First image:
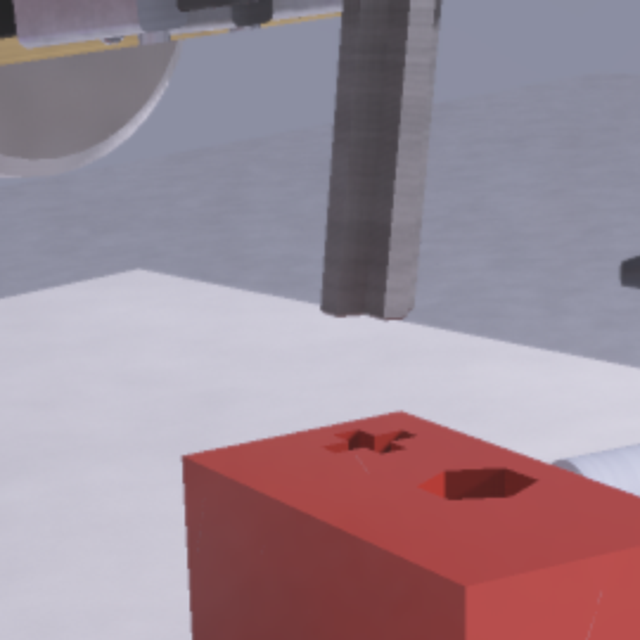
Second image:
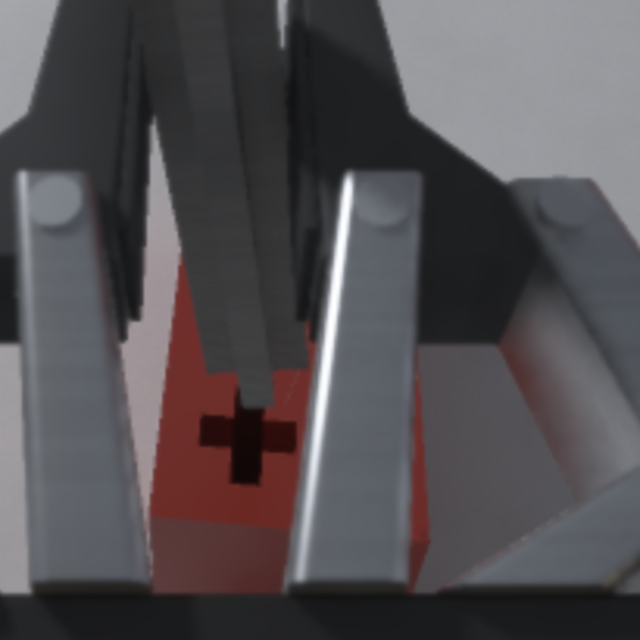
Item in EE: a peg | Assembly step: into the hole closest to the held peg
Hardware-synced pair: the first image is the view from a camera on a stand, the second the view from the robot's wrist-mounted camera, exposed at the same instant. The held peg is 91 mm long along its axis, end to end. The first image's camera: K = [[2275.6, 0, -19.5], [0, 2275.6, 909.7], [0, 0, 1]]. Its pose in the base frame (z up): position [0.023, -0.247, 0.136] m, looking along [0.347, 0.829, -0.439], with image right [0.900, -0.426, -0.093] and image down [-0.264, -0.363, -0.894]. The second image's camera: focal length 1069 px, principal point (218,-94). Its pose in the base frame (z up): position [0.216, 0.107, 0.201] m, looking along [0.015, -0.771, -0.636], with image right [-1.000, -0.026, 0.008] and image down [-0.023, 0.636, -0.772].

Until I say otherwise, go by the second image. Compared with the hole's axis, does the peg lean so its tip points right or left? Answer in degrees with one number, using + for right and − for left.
6
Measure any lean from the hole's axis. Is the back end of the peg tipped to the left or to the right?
left
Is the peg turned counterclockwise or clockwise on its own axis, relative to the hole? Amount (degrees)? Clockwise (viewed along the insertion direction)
counterclockwise, 5°
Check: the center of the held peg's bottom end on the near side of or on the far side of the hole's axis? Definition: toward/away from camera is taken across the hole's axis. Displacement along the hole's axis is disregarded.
far side
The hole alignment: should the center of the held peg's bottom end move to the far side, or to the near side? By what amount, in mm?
near side, 1.2 mm
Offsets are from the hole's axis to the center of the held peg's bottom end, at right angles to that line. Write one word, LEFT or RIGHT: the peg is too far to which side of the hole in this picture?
RIGHT
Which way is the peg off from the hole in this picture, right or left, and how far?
Right, 0.7 mm
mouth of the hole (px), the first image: (369,441)
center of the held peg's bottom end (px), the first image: (367,312)
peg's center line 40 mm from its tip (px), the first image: (391,17)
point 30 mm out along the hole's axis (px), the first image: (365,236)
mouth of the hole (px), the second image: (248,433)
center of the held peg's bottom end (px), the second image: (257,358)
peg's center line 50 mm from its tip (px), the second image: (221,110)
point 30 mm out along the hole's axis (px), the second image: (254,325)
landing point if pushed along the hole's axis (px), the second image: (253,425)
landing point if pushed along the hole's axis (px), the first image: (369,444)
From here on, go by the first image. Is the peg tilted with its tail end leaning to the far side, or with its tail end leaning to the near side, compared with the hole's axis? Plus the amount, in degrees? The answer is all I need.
far side, 2°
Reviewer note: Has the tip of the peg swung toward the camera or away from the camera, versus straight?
The tip has swung 2° toward the camera.
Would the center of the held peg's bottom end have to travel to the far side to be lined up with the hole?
yes
